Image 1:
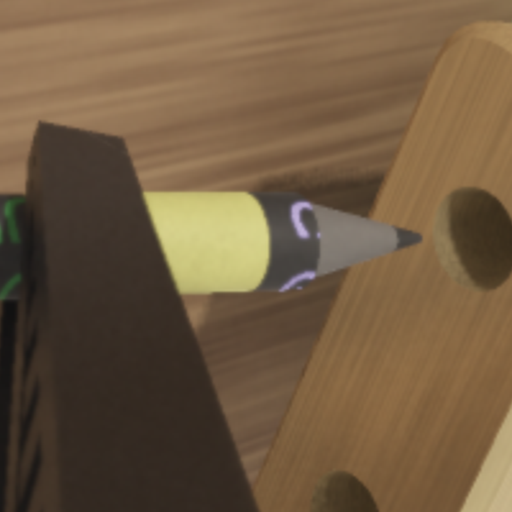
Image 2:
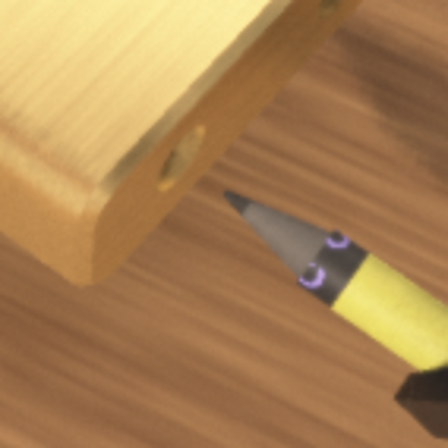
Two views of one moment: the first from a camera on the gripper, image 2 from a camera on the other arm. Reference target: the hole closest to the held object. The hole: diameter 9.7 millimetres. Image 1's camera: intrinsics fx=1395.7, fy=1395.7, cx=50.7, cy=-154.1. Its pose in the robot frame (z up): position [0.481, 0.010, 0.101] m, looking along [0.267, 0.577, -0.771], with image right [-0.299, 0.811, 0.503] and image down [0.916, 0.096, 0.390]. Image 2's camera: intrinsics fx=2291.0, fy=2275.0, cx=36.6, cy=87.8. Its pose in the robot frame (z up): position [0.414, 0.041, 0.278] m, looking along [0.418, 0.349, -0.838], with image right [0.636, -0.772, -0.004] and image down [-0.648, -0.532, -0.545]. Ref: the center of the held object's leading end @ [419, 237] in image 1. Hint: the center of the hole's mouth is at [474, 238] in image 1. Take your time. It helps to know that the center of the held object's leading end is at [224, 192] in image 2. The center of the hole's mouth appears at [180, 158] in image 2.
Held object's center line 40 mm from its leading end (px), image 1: [17, 245]
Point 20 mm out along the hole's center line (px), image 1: [326, 254]
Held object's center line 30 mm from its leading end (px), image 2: [426, 333]
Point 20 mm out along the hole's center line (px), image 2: [311, 247]
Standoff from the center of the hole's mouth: 7 mm
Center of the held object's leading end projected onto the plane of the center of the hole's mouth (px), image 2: [180, 162]
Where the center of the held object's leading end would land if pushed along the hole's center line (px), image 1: [467, 233]

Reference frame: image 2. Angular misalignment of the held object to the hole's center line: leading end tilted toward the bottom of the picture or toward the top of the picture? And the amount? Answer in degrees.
Up, 0.8°

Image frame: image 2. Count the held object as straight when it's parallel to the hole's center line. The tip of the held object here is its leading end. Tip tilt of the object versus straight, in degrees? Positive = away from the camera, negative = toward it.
-12.7°

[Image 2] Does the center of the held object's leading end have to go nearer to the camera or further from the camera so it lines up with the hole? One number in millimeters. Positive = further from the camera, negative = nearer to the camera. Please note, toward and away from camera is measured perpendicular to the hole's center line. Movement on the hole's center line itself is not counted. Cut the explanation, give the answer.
-1

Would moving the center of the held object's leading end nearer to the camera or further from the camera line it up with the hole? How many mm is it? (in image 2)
Nearer, 1 mm

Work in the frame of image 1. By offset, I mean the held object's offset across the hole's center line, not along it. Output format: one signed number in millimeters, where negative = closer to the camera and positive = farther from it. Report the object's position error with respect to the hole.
1

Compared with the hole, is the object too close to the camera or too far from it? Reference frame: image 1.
Too far

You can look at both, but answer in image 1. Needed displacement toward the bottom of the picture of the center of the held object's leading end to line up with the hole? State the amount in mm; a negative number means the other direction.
1

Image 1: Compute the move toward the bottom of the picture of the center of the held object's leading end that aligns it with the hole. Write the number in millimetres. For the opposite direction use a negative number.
1
